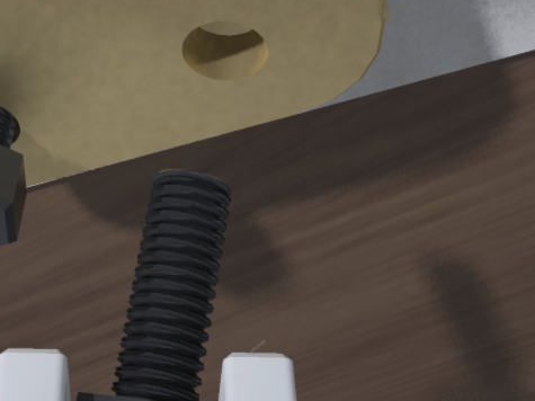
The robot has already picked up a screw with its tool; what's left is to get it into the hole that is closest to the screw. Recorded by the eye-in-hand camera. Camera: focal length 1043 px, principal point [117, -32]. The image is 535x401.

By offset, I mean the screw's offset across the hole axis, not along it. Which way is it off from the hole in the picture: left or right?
Left
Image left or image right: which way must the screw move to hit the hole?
Image right
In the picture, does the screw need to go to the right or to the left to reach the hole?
It needs to go to the right.
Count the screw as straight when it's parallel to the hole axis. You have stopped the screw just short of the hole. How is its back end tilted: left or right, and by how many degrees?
Left, 6°
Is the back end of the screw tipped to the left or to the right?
left
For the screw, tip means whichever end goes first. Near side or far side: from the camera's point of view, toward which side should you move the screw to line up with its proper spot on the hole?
Near side
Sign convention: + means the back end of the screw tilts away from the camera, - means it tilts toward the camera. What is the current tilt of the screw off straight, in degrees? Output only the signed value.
+16
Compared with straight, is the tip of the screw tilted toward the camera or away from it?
The tip is tilted 16° toward the camera.
